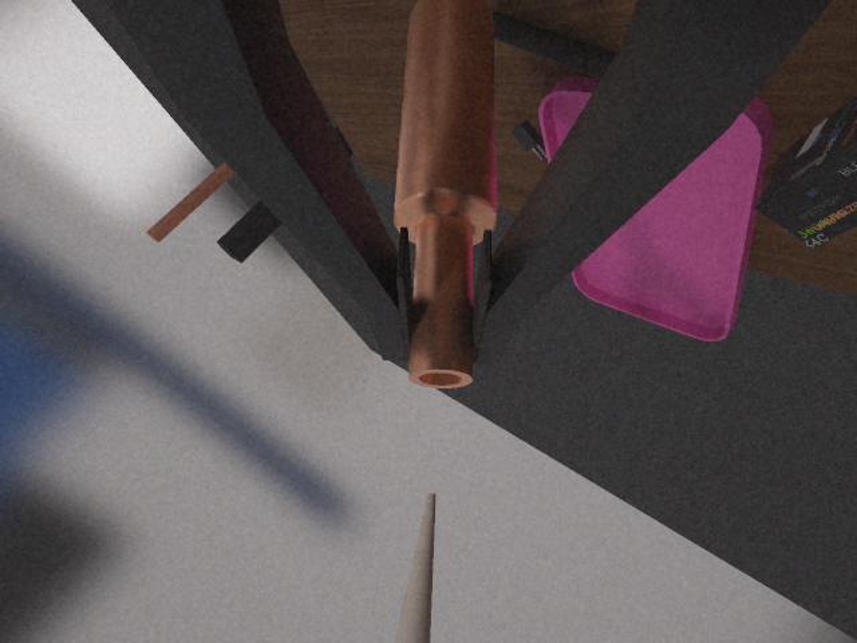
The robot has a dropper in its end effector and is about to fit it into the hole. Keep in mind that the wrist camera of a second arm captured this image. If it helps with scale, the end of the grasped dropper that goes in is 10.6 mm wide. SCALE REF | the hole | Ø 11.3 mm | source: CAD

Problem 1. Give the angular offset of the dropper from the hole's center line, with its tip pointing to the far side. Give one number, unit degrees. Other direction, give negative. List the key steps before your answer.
Tip at (431, 493)
30 mm back along its center line: (414, 626)
If it were straight, that would be at (427, 631)
The difference has a component of 2.5 px to the far side
At about 0.72 px/mm, that's 2.5 / 0.72 = 3.5 mm
Its tail end leans asin(3.5 / 30) = 7° that way, so its tip points to the near side
Final answer: -7
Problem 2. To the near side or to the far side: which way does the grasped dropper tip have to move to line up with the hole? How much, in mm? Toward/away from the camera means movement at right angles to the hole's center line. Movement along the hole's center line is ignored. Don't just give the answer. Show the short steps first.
Tip at (431, 493), hole at (440, 379)
Gap along the axis ≈ 27.8 mm
Pushed straight in, it lands at (435, 387)
Its miss has a component of 8.2 px to the far side
Scale that way ≈ 1.07 px/mm
Offset = 8.2 / 1.07 = 7.7 mm
Final answer: Near side, 7.7 mm
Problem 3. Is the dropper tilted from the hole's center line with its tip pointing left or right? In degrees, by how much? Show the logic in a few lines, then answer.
Tip at (431, 493)
30 mm back along its center line: (414, 626)
If it were straight, that would be at (427, 631)
The difference has a component of 13.1 px left
At about 4.29 px/mm, that's 13.1 / 4.29 = 3.1 mm
Its tail end leans asin(3.1 / 30) = 6° that way, so its tip points right
Final answer: Right, 6°
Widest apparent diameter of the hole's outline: 43 px
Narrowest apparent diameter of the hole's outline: 13 px
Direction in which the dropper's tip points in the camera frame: [0.14, -0.95, 0.29]
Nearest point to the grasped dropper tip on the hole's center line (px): (437, 491)
